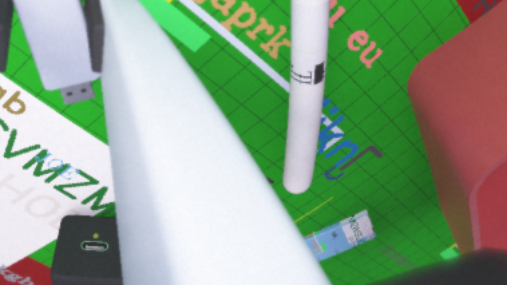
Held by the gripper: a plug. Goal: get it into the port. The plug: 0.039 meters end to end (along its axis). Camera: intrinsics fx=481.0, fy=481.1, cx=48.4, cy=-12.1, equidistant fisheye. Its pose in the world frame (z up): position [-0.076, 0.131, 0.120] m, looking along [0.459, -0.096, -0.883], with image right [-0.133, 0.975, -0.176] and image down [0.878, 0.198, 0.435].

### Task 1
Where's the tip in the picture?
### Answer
(79, 99)

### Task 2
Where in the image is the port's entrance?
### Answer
(94, 245)

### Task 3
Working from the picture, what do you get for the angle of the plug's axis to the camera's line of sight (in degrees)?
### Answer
54.5 degrees

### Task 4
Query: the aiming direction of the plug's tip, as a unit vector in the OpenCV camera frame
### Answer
[0.28, 0.89, 0.37]

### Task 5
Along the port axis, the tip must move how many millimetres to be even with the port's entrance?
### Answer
73.0 mm

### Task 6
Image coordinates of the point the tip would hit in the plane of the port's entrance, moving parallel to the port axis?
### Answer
(90, 254)

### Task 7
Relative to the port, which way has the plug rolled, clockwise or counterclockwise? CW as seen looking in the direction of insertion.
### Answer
Counterclockwise

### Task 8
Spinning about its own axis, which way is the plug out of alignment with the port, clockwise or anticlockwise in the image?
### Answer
It's out anticlockwise.

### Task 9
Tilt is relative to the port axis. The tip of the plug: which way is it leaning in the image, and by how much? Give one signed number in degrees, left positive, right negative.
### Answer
-11.1°

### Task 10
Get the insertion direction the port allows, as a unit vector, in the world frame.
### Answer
[0.97, 0.23, 0.00]

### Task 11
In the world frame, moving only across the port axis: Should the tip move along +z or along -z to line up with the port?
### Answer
-z

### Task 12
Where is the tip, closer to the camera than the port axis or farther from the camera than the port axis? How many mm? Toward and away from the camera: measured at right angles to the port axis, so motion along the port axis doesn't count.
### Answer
Closer, 3.7 mm

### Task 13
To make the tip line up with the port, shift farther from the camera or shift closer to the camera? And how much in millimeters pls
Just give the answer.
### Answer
Farther, 3.7 mm

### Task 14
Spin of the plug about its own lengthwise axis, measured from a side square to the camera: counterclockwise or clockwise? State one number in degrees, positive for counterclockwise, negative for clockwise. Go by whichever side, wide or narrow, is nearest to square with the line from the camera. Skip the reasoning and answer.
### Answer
-7.9

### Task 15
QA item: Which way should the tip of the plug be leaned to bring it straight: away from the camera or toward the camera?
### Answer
The tip should be leaned 2.3° away from the camera.

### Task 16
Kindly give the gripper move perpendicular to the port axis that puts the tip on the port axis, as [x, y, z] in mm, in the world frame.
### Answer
[-0.3, 1.1, -3.9]
